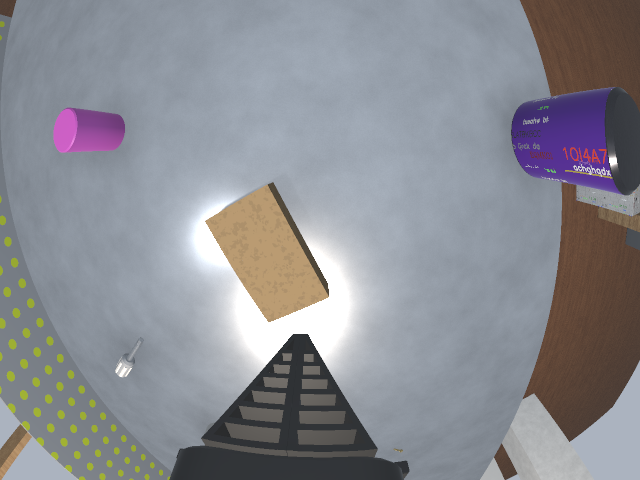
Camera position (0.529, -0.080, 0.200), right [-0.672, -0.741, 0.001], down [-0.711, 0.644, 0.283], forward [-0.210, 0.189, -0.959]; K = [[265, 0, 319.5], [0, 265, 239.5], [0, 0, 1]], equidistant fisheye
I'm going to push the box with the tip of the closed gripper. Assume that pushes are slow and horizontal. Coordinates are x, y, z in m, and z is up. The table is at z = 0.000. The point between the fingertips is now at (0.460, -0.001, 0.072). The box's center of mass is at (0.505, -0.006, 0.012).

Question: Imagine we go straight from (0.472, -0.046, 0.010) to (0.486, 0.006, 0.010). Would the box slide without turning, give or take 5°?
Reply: No.
